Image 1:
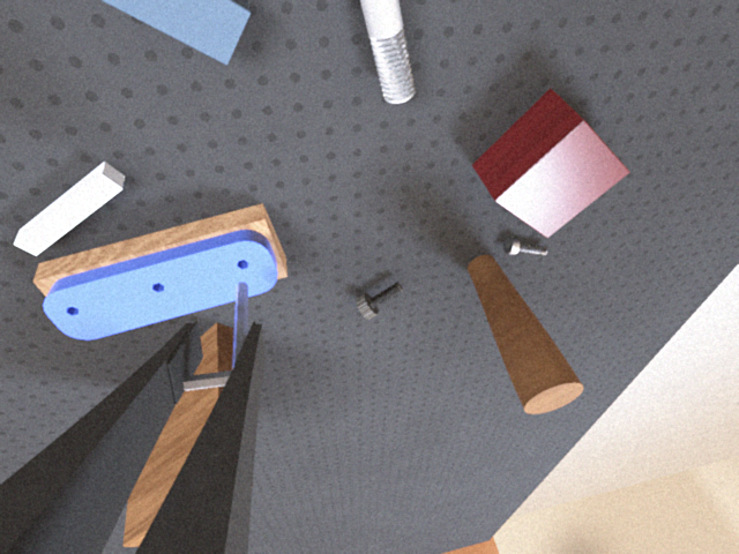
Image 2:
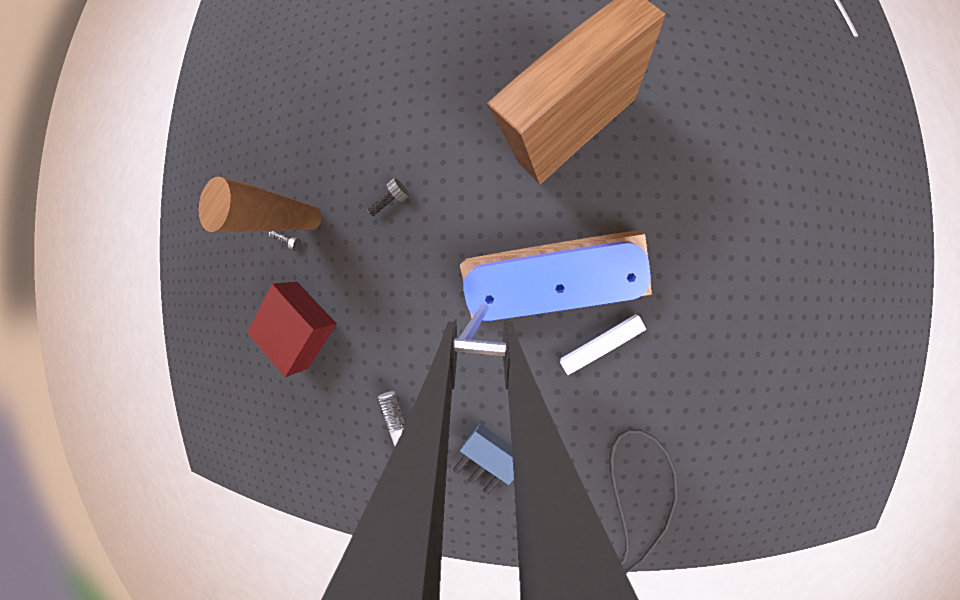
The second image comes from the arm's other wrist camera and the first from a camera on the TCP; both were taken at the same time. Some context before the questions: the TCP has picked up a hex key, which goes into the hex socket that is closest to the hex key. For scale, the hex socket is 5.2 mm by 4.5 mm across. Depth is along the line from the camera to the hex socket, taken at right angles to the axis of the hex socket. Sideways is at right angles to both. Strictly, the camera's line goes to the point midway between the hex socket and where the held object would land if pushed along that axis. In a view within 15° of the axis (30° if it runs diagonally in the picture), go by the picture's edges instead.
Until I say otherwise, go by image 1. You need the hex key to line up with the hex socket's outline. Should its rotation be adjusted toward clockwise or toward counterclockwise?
It should be adjusted toward counterclockwise.
